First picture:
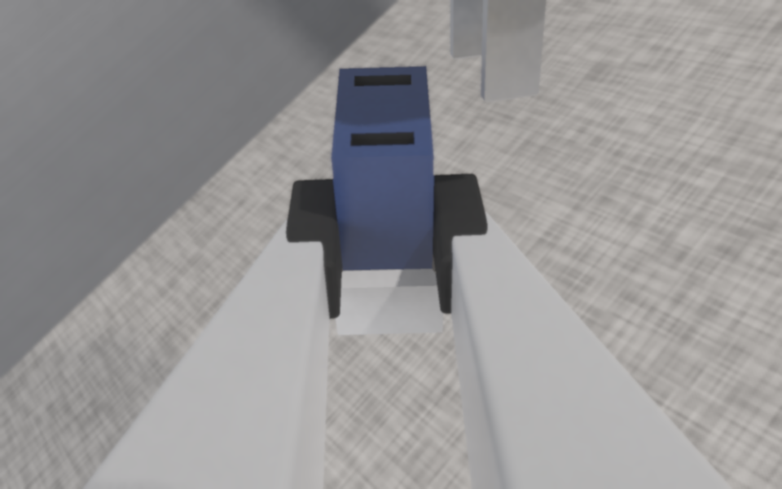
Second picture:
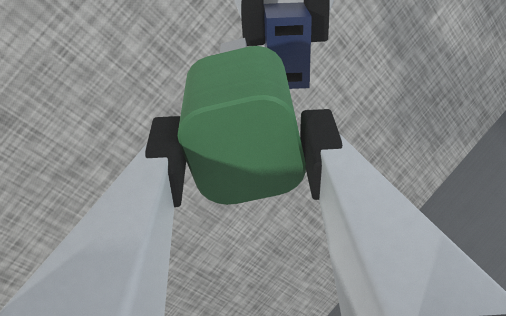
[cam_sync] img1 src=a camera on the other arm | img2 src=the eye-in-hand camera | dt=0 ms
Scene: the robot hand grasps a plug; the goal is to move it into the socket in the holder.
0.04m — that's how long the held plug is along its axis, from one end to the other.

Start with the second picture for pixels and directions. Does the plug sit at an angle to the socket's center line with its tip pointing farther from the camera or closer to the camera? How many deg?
7 deg closer
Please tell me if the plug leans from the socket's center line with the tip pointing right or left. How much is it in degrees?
0 deg
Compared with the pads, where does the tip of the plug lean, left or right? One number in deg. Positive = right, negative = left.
0
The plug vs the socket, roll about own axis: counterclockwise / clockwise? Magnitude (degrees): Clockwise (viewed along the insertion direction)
12 deg counterclockwise
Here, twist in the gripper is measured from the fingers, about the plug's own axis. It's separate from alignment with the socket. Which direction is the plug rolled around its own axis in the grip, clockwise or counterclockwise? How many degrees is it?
12 deg counterclockwise
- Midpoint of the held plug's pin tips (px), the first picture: [491, 75]
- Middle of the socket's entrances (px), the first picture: [382, 108]
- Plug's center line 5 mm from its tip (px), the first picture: [493, 34]
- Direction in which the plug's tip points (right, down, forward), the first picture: [0.04, 0.80, 0.59]
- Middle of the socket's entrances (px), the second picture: [288, 54]
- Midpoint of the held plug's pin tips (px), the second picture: [239, 65]
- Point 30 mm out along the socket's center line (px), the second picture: [301, 97]
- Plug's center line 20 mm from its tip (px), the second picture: [241, 104]
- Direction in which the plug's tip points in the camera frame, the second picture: [-0.05, -0.59, 0.80]
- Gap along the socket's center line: 3.2 mm
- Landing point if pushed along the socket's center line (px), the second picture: [239, 61]
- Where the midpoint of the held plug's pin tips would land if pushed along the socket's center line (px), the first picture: [489, 99]
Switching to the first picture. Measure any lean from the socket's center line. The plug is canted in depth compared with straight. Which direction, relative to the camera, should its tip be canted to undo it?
Away from the camera
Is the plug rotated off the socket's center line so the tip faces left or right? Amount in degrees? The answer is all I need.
1 deg right
